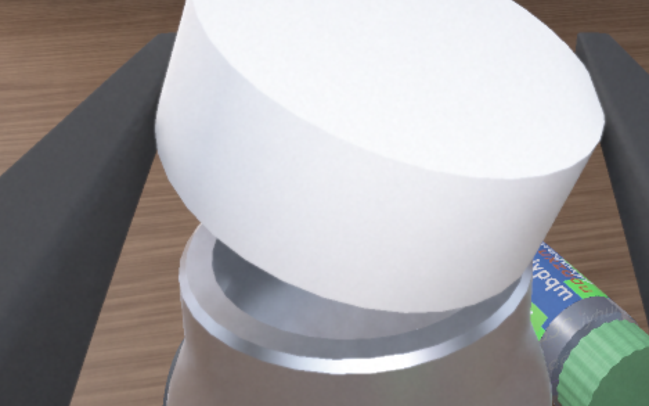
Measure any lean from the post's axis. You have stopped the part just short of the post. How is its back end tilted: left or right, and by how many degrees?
Right, 19.3°
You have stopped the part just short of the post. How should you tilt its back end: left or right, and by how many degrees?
Left, 19.3°
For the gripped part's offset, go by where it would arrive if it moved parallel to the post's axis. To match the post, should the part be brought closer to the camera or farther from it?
Closer
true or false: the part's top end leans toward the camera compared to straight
true
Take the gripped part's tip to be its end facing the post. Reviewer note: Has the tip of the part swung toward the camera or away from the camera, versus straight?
The tip has swung 9.9° away from the camera.
